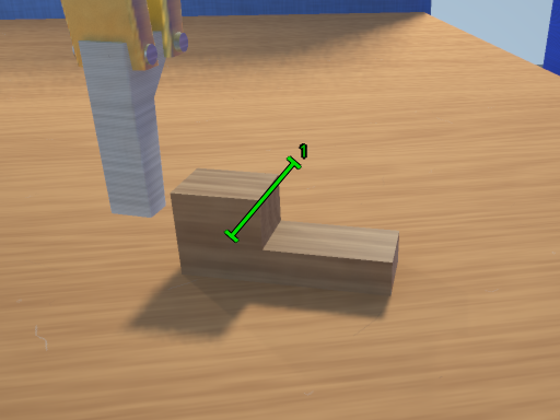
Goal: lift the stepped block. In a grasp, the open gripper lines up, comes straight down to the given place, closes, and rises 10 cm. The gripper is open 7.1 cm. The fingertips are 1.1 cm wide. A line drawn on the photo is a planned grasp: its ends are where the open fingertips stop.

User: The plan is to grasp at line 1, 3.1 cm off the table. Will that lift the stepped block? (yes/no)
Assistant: yes
